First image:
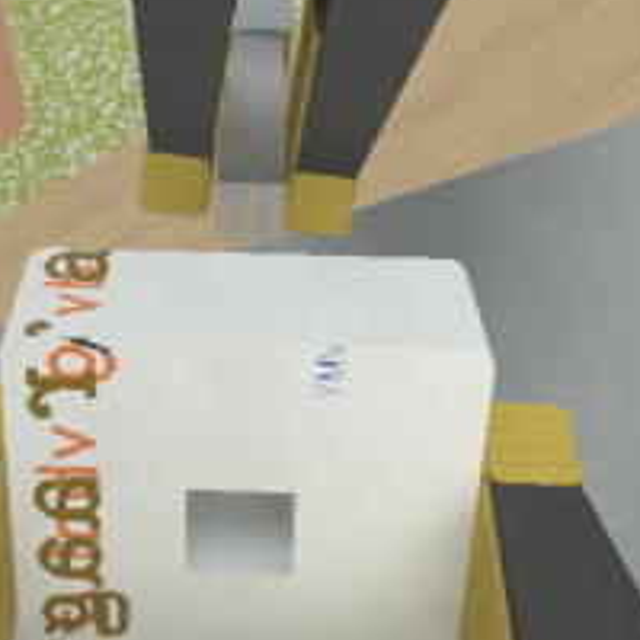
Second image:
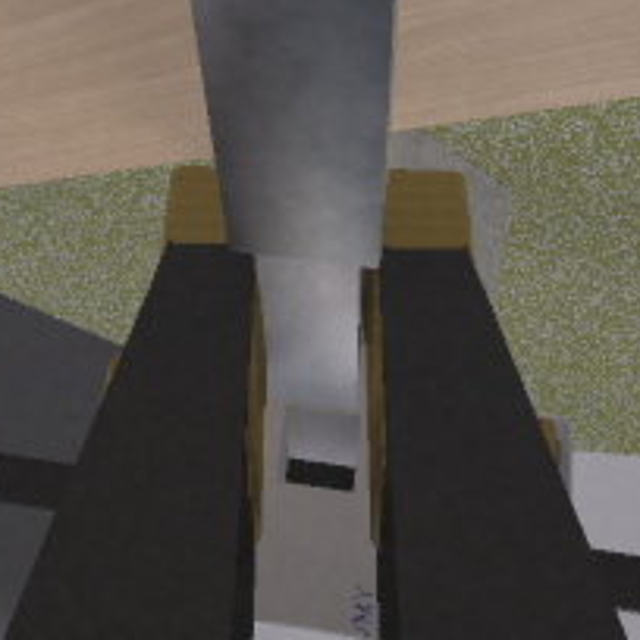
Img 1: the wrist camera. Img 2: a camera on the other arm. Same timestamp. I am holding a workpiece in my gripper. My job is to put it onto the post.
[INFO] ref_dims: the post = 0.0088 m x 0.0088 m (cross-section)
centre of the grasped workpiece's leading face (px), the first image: x=240, y=428
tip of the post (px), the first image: x=250, y=211
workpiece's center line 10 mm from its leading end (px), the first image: x=239, y=496
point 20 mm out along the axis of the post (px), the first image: x=249, y=318
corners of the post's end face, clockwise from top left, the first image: x=216, y=182, x=287, y=184, x=283, y=240, x=215, y=237
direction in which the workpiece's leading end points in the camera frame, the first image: [0.05, -0.43, 0.90]
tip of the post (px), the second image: x=318, y=361
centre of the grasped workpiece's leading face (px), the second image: x=318, y=447
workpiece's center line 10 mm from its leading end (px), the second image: x=319, y=482
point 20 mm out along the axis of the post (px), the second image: x=320, y=425
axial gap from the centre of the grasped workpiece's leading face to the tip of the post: 34.6 mm
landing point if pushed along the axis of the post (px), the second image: x=314, y=343
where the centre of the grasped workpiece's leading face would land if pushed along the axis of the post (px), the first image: x=244, y=223
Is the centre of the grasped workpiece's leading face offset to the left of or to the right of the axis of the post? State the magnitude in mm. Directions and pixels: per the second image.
left, 0.4 mm
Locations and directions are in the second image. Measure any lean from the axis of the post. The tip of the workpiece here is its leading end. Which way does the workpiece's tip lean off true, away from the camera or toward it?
Away
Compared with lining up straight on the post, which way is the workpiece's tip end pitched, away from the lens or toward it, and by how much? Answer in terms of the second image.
Away from the lens, 8°
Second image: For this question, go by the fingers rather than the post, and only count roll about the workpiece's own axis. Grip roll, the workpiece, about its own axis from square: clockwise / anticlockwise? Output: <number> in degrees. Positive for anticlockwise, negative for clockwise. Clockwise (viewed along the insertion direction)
0
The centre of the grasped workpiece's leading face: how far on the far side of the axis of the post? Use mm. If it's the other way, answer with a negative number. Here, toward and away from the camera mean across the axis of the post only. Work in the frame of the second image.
2.0
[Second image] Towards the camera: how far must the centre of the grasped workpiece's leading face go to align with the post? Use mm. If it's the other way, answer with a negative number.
2.0
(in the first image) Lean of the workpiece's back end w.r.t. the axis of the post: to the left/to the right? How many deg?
right, 1°
